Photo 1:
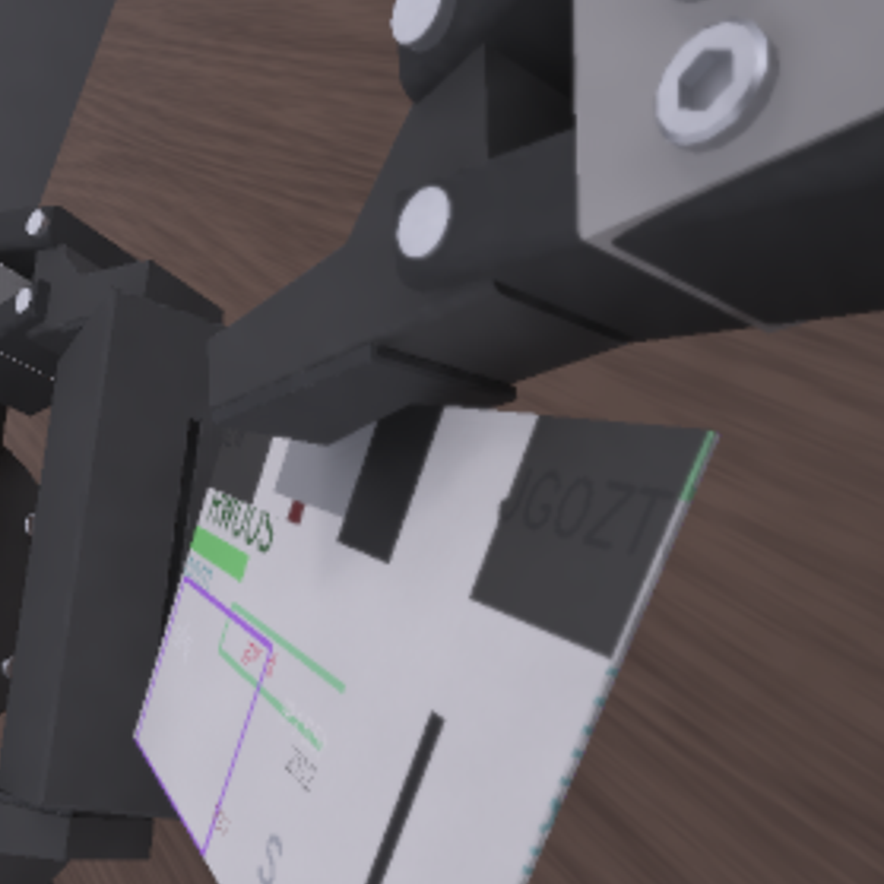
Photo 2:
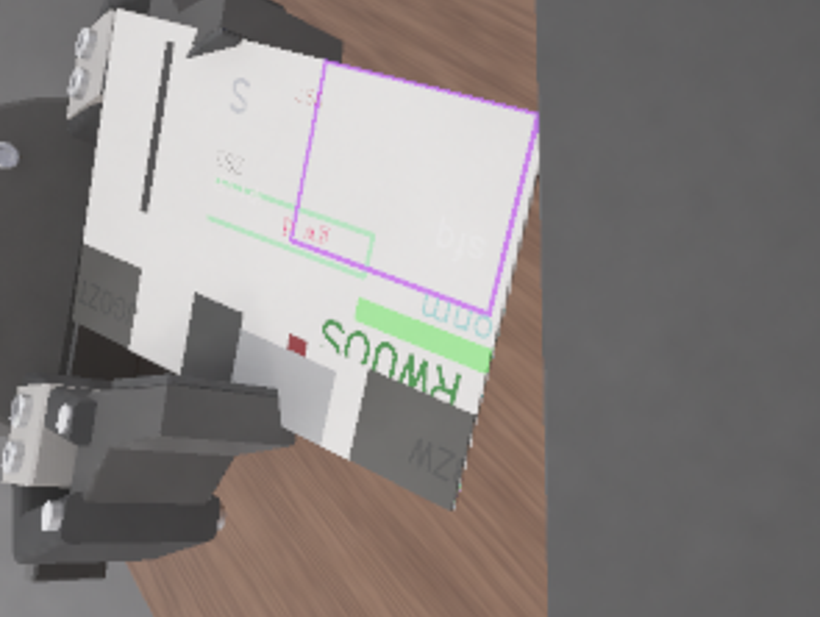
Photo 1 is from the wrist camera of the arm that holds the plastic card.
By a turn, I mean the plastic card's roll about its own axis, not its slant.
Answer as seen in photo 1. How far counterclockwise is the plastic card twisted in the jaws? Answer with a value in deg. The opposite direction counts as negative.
-14.0
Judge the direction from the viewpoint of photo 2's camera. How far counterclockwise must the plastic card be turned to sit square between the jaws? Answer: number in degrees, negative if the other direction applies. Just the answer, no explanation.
-14.0
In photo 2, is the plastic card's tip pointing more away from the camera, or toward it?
toward
